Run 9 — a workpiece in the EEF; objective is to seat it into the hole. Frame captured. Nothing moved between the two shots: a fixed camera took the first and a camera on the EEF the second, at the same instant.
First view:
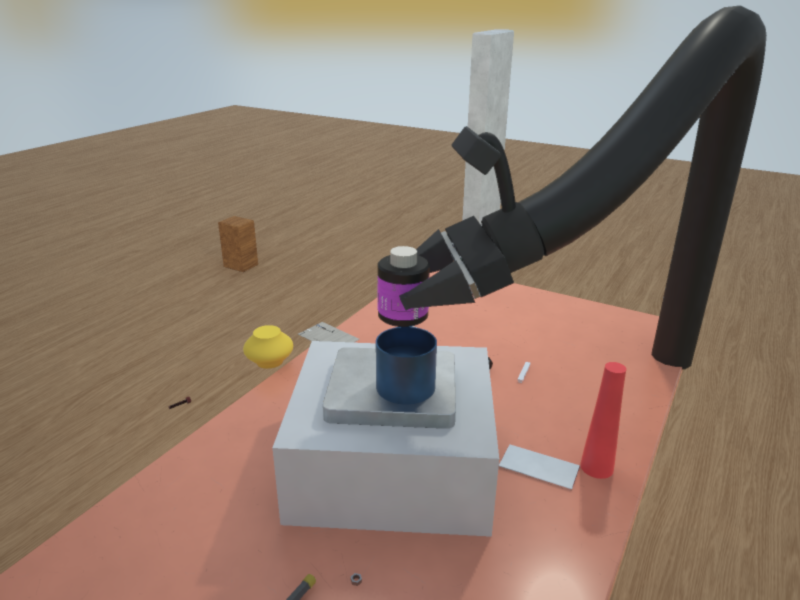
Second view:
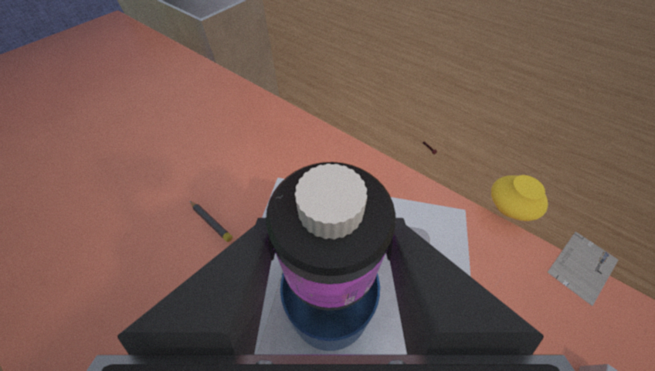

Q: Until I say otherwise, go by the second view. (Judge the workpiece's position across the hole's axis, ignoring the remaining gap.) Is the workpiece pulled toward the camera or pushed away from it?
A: pushed
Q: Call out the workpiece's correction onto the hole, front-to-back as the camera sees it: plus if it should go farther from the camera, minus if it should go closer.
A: -3.7 mm
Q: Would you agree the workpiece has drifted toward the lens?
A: No
